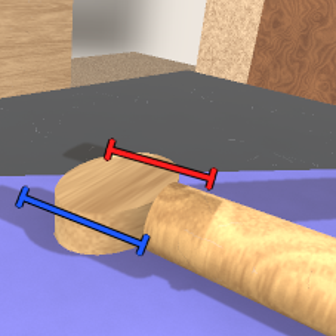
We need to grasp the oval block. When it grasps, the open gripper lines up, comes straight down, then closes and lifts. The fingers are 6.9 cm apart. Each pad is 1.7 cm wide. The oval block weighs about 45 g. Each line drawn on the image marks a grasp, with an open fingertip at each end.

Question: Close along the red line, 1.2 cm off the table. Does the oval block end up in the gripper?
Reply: No.
